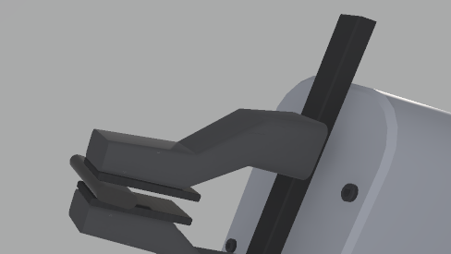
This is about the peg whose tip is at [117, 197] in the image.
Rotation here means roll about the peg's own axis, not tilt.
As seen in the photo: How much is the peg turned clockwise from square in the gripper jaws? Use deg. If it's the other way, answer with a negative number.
4
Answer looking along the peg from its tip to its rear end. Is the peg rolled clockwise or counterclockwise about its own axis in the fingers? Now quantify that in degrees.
clockwise, 4°
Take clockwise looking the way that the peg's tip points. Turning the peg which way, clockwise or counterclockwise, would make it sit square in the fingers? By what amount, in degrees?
clockwise, 4°
